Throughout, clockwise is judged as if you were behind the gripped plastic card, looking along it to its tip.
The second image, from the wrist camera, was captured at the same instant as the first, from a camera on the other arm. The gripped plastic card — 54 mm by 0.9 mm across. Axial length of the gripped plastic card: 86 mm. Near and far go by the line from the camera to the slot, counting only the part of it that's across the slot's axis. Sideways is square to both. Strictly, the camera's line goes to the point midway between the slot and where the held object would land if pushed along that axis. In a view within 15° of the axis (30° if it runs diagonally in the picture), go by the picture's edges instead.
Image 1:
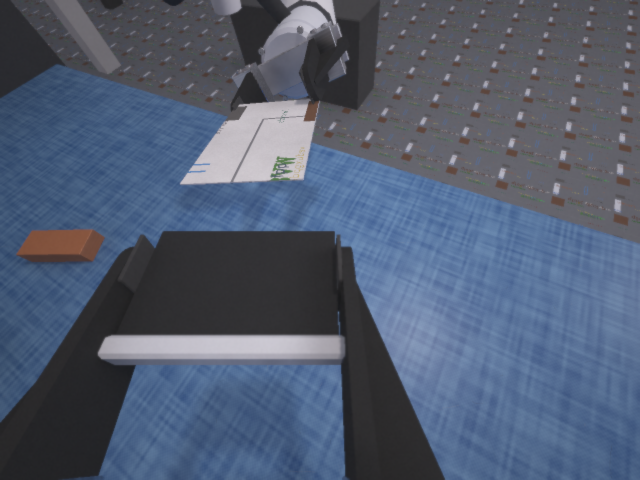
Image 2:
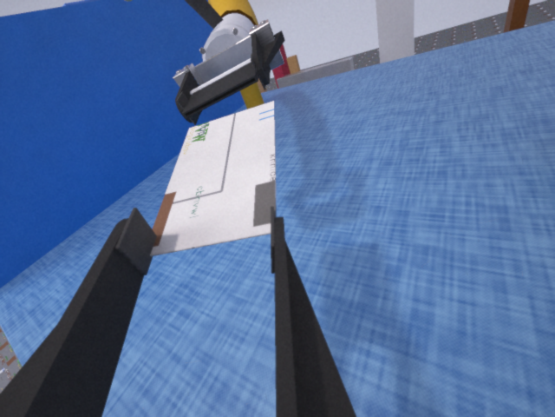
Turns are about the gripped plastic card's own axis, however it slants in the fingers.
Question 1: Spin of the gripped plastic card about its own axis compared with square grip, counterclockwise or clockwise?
counterclockwise
